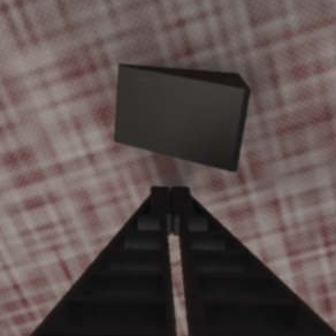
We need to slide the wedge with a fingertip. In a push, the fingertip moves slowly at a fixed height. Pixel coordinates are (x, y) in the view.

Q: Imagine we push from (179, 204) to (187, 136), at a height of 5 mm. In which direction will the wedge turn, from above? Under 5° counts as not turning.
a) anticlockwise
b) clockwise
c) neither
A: c
